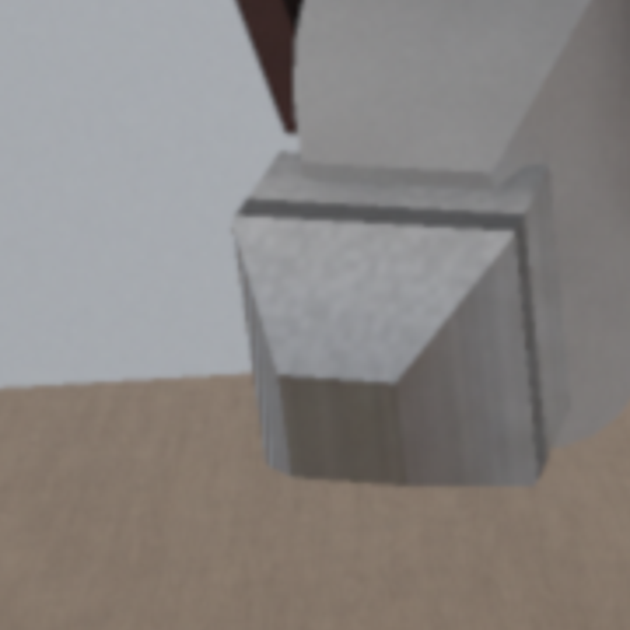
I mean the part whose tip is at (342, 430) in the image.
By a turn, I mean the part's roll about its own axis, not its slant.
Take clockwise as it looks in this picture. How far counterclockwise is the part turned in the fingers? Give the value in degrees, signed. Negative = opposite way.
5
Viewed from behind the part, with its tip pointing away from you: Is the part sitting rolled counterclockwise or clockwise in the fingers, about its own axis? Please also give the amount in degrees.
5° clockwise
